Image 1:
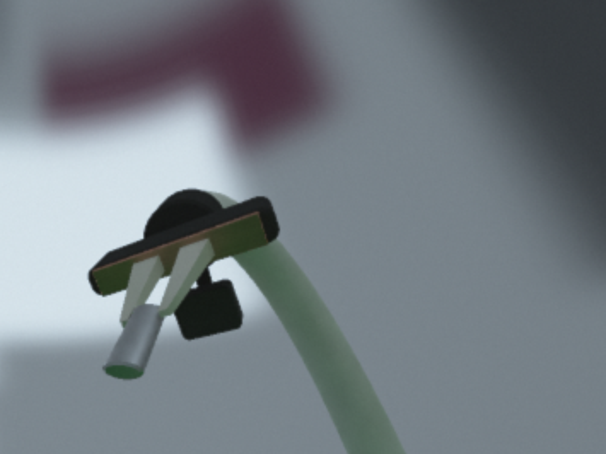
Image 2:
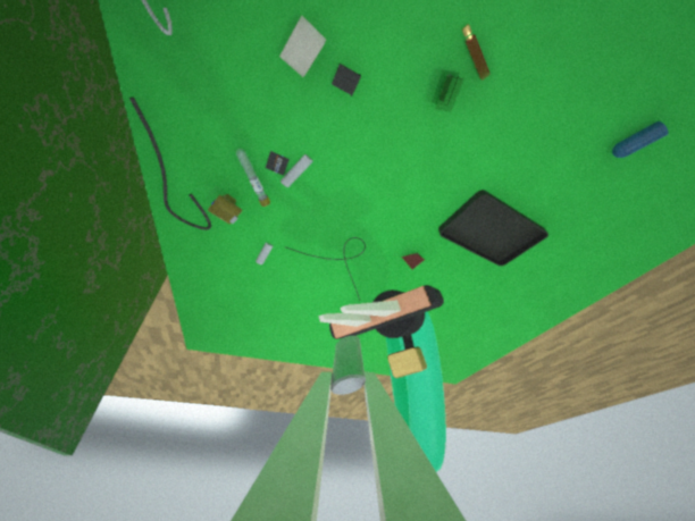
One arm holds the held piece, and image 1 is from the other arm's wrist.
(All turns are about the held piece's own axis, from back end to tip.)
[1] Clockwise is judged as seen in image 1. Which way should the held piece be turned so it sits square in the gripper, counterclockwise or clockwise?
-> counterclockwise

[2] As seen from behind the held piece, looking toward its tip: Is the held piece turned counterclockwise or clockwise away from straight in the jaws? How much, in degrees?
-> counterclockwise, 19°
